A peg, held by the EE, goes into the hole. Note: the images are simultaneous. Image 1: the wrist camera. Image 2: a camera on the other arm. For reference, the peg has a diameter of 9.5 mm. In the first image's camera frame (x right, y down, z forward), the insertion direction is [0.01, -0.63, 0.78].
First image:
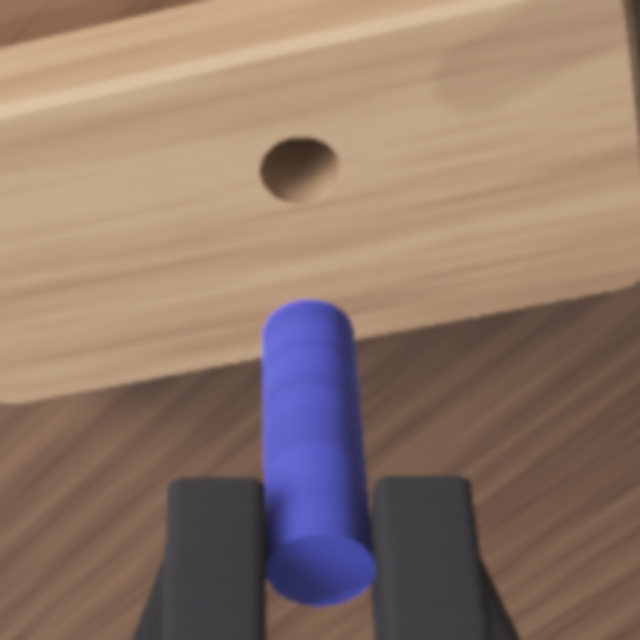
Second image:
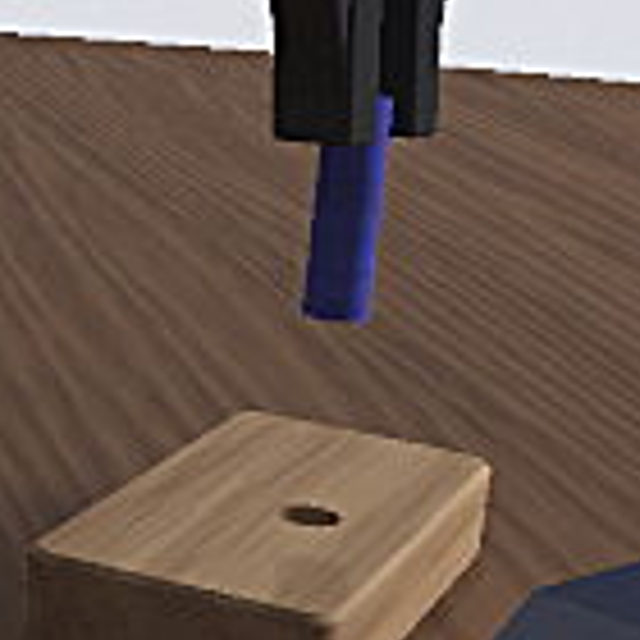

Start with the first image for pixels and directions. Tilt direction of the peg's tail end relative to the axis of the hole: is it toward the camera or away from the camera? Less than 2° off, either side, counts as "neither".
neither
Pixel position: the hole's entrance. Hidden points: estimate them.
(300, 170)
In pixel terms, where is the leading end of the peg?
(308, 335)
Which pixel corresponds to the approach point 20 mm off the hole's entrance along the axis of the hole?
(305, 273)
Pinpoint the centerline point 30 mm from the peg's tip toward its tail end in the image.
(319, 555)
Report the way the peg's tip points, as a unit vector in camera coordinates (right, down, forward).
[0.01, -0.63, 0.78]
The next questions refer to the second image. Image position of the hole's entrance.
(308, 515)
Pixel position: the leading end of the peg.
(334, 314)
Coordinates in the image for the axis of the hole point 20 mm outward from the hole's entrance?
(325, 384)
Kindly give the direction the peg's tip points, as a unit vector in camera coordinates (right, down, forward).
[-0.08, 0.97, 0.24]
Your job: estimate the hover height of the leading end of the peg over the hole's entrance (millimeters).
30.4 mm
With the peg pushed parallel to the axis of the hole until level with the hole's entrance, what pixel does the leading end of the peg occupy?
(308, 516)
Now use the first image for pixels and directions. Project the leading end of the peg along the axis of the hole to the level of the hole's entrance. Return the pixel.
(300, 170)
